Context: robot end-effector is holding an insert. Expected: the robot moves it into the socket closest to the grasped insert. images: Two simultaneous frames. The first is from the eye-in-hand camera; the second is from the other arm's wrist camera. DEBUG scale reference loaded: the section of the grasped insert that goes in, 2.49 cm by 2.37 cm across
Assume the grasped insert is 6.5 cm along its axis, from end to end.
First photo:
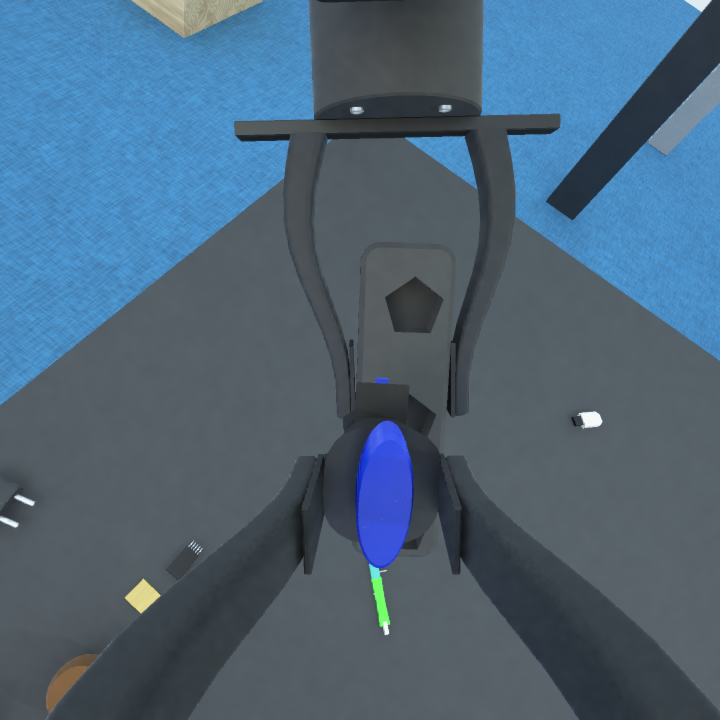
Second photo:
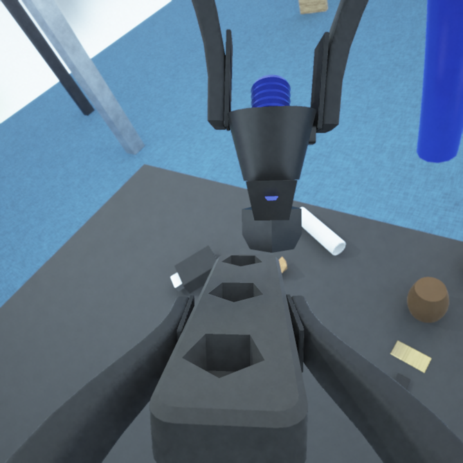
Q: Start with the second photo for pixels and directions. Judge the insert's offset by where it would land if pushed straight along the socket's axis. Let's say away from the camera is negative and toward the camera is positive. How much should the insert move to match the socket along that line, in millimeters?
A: -7.5 mm
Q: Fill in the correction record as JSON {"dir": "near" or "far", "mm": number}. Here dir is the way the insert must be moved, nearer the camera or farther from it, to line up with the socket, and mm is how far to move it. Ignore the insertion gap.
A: {"dir": "far", "mm": 7.5}
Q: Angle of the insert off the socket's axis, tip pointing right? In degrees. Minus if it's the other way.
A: 1
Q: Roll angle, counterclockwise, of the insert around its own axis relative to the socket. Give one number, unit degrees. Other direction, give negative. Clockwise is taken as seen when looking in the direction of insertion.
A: -2
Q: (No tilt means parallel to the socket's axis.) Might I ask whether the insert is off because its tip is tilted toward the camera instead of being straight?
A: Yes
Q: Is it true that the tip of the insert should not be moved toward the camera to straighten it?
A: Yes
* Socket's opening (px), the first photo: [407, 422]
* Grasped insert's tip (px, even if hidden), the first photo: [373, 422]
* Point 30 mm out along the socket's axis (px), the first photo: [415, 446]
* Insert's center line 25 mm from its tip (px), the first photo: [377, 447]
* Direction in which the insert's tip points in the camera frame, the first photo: [-0.04, -0.21, 0.98]
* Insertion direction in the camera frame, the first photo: [-0.02, -0.19, 0.98]
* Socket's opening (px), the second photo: [236, 290]
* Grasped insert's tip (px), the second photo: [271, 247]
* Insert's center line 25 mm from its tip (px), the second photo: [271, 189]
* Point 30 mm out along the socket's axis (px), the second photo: [235, 228]
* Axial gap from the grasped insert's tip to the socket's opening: 22.9 mm
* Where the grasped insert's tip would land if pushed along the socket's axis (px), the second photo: [271, 297]
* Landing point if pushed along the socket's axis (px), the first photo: [372, 406]
